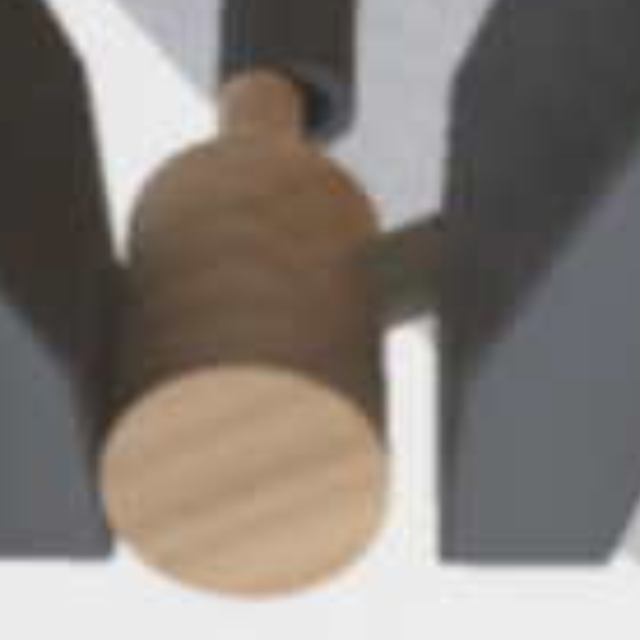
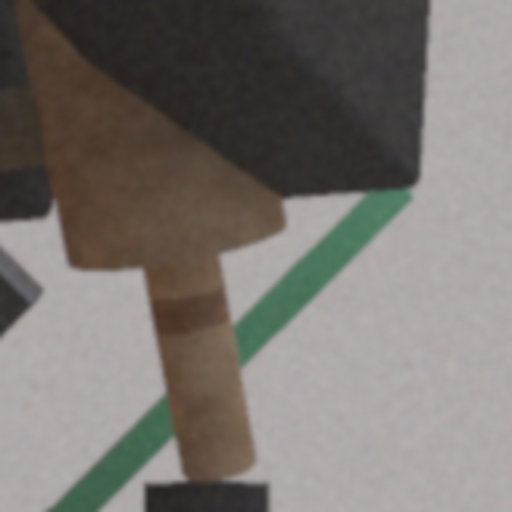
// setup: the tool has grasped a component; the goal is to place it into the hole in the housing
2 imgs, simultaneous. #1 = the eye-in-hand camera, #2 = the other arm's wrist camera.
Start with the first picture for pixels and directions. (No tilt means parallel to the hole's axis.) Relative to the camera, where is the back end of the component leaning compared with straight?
Toward the camera
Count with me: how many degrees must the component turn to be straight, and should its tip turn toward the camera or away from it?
20 degrees, toward the camera.
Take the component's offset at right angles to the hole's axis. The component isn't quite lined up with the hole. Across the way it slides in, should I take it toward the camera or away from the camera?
away
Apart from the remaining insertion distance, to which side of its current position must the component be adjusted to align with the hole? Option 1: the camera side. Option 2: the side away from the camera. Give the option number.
2
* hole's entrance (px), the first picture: (286,108)
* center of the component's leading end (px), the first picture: (259,108)
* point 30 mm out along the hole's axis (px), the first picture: (274,525)
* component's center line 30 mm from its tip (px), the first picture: (250,396)
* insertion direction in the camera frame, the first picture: [-0.04, -0.89, 0.46]
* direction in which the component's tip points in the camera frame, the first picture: [-0.08, -0.68, 0.73]
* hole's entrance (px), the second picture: (206,482)
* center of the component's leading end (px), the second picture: (219,469)
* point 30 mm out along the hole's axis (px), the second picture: (207,45)
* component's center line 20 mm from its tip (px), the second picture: (164,175)
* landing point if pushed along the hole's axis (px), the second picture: (219,483)
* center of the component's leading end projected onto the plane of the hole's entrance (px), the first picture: (259,96)
